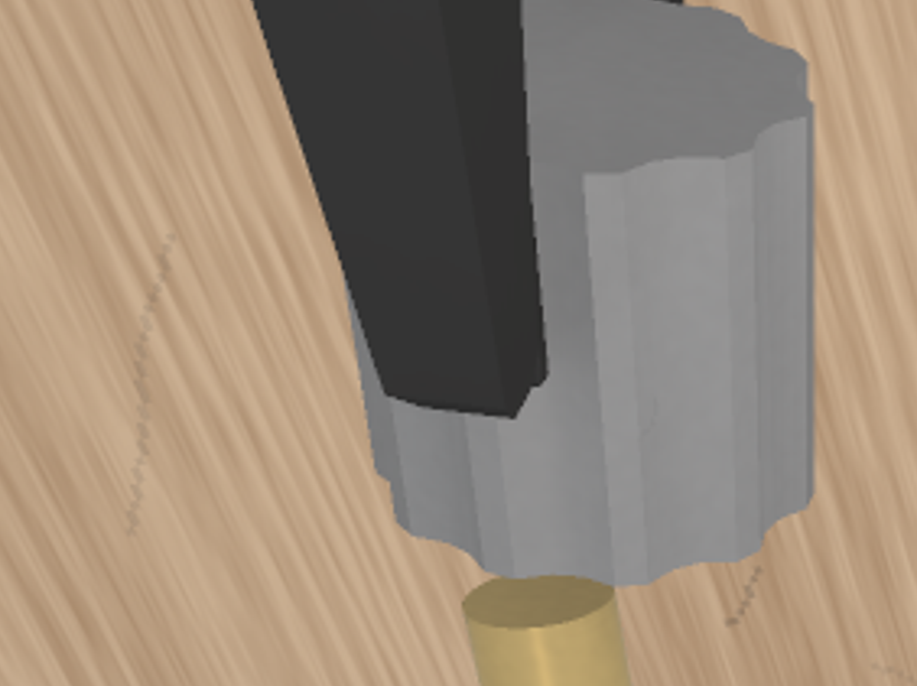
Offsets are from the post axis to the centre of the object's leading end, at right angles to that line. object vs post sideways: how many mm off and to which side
4 mm, right

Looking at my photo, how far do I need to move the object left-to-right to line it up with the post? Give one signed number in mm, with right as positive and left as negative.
-4 mm

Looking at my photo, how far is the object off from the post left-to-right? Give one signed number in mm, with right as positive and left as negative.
+4 mm

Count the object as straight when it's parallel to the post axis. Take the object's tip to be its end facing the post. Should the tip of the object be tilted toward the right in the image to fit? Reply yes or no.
yes

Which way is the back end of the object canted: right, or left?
It's canted right.

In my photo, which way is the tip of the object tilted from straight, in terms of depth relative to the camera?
Away from the camera

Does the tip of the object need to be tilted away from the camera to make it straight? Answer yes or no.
no

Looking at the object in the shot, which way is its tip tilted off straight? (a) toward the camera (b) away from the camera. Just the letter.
b

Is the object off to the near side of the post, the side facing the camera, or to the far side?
near
